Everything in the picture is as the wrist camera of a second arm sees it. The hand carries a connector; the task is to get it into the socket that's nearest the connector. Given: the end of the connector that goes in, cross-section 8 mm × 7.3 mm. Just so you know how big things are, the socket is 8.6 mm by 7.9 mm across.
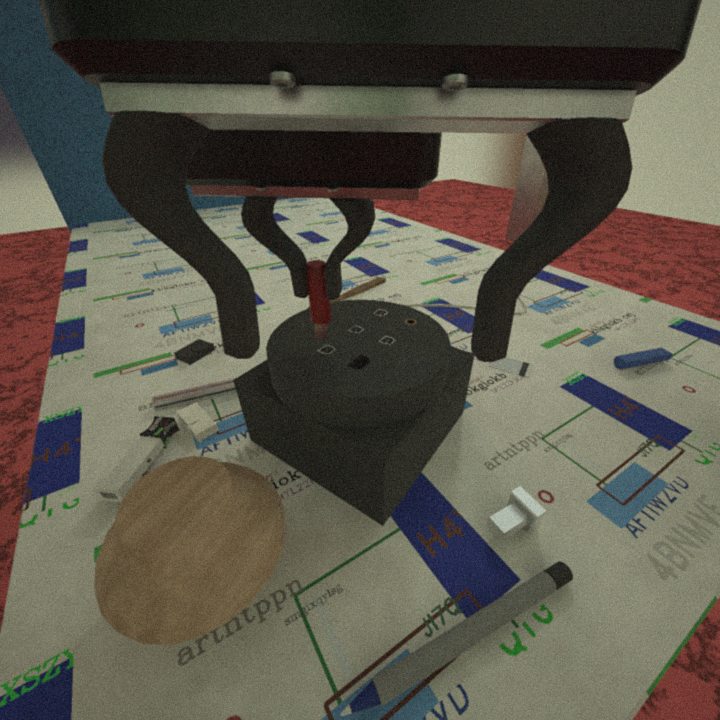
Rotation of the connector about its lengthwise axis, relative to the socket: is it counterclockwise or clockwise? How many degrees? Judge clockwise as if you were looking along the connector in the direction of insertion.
Unclear from this view: probably between 21° counterclockwise and 58° counterclockwise. I'd look again from closer, or from another side.

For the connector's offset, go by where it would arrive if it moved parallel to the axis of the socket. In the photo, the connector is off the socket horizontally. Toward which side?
The left side

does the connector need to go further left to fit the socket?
no

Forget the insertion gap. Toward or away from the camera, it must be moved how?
Away from the camera

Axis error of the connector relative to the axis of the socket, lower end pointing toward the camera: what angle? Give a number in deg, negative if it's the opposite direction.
0

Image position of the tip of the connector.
x=323, y=336

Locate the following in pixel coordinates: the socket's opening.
x=327, y=349

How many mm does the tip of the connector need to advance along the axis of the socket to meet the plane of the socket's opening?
11.6 mm

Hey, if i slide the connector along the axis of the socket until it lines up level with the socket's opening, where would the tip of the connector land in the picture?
x=324, y=351

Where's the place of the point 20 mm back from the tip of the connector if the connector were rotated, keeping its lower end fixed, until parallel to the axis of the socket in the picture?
x=320, y=308
